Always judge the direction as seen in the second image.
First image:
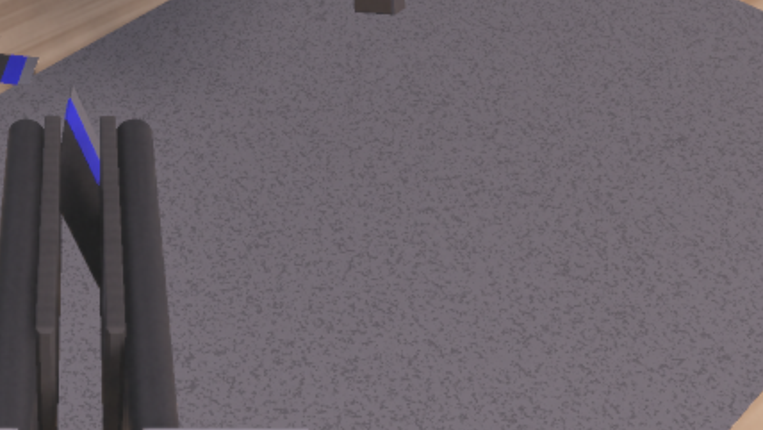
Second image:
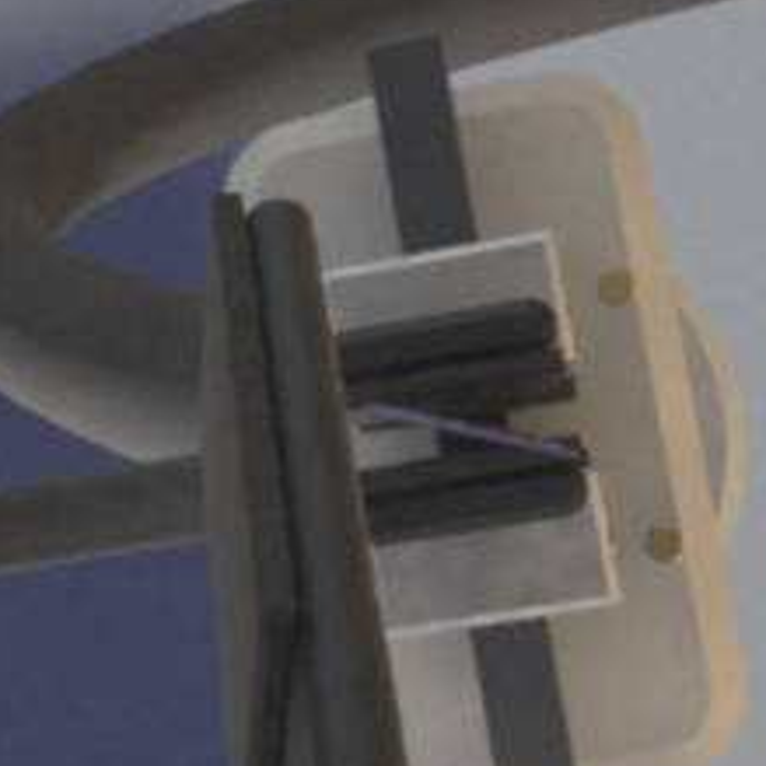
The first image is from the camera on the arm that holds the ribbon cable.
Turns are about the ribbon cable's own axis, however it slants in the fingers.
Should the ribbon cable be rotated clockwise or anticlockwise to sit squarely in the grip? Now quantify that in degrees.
anticlockwise, 23 degrees

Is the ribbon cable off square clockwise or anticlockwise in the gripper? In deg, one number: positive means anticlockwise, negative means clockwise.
-23
